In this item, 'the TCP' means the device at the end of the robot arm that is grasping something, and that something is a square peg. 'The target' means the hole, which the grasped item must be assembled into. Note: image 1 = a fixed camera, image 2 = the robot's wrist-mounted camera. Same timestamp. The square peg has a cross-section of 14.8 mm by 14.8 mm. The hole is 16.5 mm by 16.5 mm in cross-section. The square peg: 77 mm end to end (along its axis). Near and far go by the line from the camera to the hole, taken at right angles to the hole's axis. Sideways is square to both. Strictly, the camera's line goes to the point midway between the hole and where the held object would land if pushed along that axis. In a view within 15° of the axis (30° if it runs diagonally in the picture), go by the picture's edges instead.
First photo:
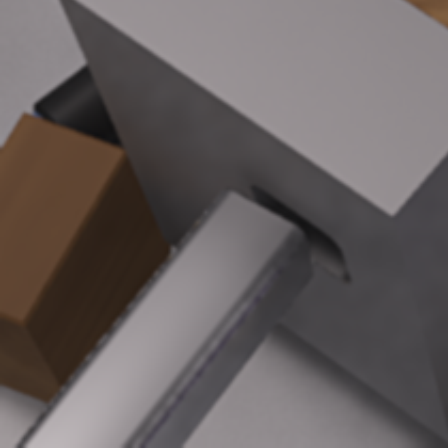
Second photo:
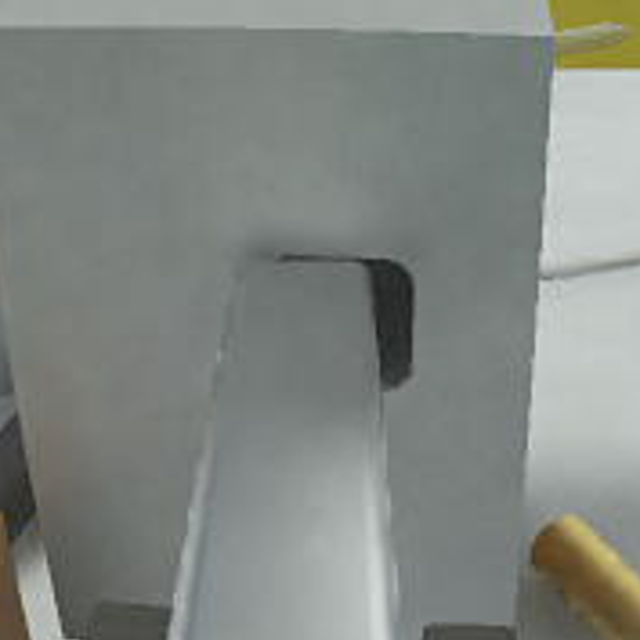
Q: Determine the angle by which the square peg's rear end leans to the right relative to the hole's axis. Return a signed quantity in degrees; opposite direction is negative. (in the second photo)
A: 5
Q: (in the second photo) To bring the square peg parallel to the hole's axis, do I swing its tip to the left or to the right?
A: right
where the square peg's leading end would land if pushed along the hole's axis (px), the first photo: (281, 218)
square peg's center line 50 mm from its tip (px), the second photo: (291, 600)
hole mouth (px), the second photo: (336, 326)
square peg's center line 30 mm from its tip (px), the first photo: (138, 398)
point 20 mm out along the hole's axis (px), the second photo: (315, 429)
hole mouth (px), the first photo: (301, 235)
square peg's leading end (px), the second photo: (302, 323)
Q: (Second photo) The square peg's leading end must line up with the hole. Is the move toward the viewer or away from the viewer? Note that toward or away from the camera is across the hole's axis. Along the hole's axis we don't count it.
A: away
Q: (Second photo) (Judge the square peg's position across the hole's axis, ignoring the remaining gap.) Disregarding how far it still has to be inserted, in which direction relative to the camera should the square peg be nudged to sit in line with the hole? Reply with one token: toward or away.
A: away
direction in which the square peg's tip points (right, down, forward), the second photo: [-0.09, -0.34, 0.94]
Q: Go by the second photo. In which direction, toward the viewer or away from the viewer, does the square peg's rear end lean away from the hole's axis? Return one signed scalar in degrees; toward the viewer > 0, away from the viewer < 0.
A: 7
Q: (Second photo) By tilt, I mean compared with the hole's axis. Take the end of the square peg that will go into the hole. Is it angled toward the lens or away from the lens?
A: Away from the lens
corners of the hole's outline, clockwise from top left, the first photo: (249, 180), (338, 242), (352, 289), (266, 229)
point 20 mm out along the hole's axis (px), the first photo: (206, 342)
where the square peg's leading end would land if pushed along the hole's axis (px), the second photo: (305, 311)
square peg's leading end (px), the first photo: (269, 232)
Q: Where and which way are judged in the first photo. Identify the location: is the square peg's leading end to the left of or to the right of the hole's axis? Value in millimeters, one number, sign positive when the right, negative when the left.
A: -3.8
